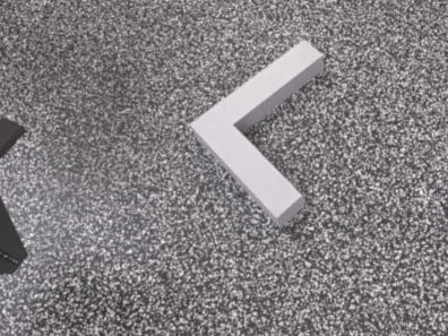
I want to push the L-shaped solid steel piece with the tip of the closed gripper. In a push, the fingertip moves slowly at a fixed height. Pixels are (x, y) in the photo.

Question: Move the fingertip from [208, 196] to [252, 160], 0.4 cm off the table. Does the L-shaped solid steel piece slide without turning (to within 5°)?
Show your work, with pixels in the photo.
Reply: In the photo, it goes mostly right.
The center of mass is at [258, 125]. Projected to the push's height, it's at [259, 129].
The push's line passes below the center of mass.
Pushing right, below the center of mass, turns it counterclockwise.
Answer: No.
